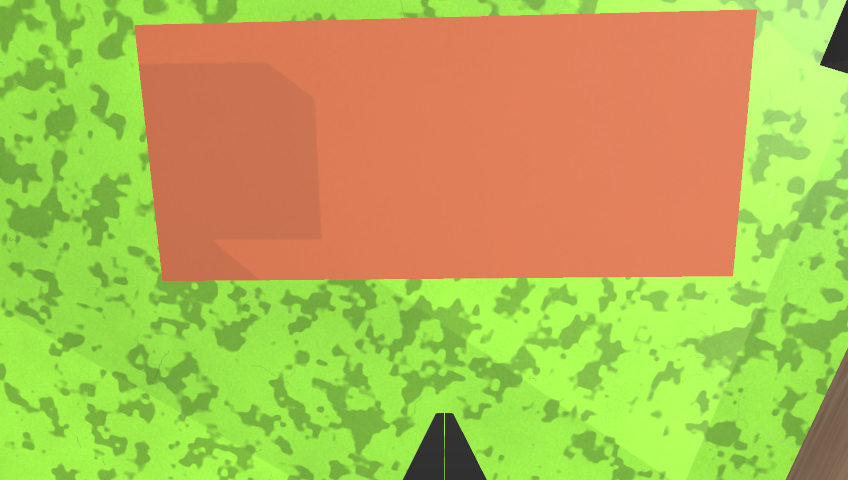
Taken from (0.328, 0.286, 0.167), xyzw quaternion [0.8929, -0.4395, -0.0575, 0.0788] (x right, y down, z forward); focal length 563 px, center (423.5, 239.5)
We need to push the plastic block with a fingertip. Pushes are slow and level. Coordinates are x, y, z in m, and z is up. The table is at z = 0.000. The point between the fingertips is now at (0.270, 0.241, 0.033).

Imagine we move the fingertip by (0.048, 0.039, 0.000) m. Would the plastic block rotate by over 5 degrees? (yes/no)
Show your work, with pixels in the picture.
The push goes from (444, 418) to (440, 180).
In the picture, it goes mostly up.
The center of mass is at (441, 148).
The push's line passes through the center of mass.
Pushing up, through the center of mass, slides it with almost no turn.
Answer: no

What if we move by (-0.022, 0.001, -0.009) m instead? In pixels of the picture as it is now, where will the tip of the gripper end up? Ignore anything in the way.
(395, 456)
